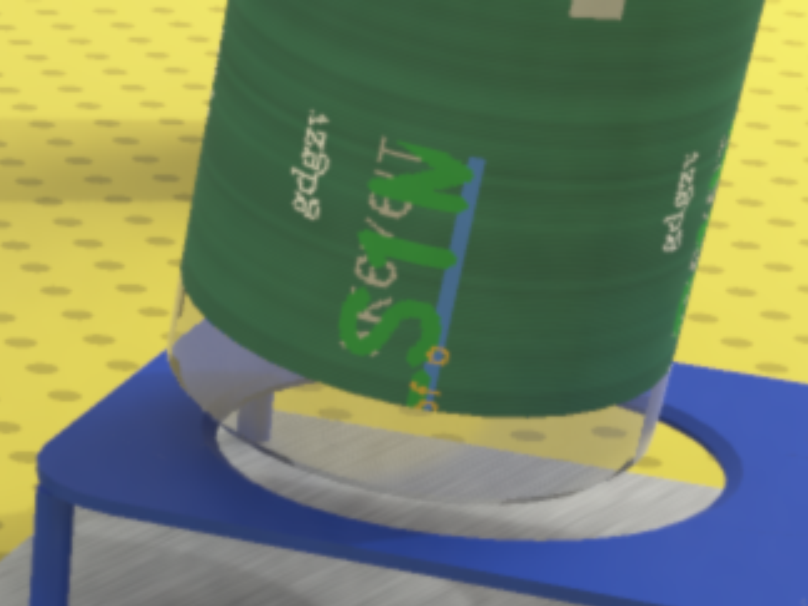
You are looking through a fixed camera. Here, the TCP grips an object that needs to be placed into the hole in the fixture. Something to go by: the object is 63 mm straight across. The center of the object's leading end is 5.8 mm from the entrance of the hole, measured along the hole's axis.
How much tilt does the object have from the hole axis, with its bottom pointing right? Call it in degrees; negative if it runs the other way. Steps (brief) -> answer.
Bottom at (406, 395)
50 mm back along its center line: (486, 26)
If it were straight, that would be at (446, 9)
The difference has a component of 41.5 px right
At about 8.28 px/mm, that's 41.5 / 8.28 = 5.0 mm
Its top leans asin(5.0 / 50) = 6° that way, so its bottom points left
=> -6
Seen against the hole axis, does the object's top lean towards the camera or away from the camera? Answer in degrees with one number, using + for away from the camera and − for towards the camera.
-6
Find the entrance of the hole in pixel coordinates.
(469, 443)
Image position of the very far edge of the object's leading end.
(420, 305)
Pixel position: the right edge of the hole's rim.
(726, 466)
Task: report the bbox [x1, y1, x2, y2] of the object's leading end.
[180, 296, 633, 505]
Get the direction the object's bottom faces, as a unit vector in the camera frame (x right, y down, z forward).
[-0.12, 0.85, 0.52]
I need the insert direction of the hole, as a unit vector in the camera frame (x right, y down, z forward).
[-0.04, 0.91, 0.41]
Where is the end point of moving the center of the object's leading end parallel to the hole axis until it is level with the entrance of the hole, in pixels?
(402, 438)
